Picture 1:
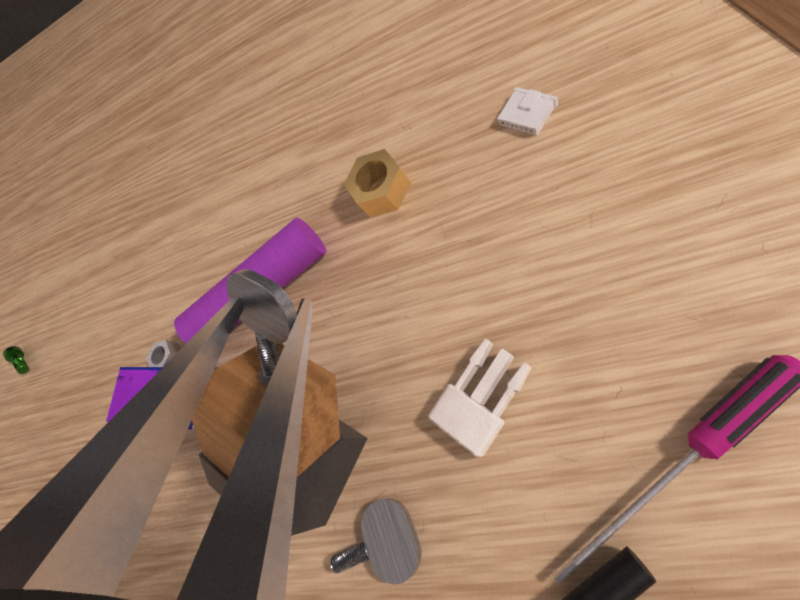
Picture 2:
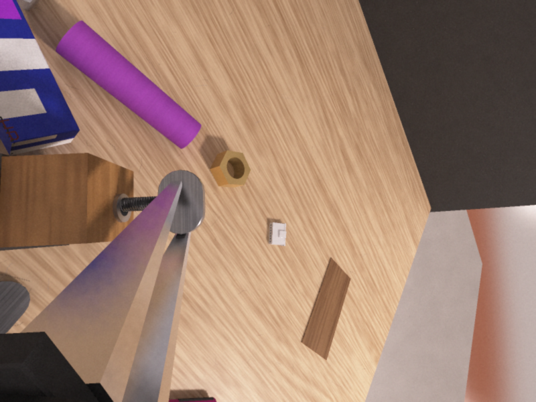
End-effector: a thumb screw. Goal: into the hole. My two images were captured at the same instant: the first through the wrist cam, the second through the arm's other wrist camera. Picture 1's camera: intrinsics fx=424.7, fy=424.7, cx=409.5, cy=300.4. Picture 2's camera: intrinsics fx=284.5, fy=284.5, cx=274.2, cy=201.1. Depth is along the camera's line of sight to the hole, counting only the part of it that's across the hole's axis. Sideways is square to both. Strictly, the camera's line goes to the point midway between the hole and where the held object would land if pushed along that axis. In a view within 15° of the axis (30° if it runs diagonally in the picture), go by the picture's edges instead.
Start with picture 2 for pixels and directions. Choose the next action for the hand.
Shift the thumb screw 1.8 mm toward the bottom of the picture and 1.2 mm to the far side. Then guide it straight in.
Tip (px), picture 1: [272, 371]
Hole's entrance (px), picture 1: [278, 371]
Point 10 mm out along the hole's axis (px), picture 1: [274, 352]
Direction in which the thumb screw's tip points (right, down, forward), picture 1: [-0.04, 0.84, 0.53]
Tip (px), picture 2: [123, 204]
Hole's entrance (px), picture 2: [124, 207]
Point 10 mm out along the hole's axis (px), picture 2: [142, 207]
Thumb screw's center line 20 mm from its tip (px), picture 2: [160, 203]
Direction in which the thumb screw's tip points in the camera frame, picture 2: [-1.00, 0.05, -0.01]
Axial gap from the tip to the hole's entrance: 0.1 mm
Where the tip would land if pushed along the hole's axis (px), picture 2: [123, 204]
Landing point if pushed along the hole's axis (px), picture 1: [272, 371]
